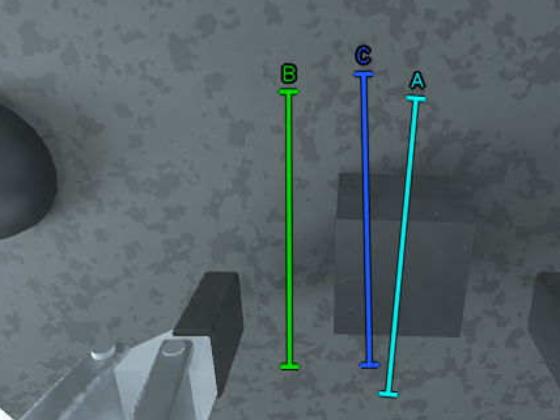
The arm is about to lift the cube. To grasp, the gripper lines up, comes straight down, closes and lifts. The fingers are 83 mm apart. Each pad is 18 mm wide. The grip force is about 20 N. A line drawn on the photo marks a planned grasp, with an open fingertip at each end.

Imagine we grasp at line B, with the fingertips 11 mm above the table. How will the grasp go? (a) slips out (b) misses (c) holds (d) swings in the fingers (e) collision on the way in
b
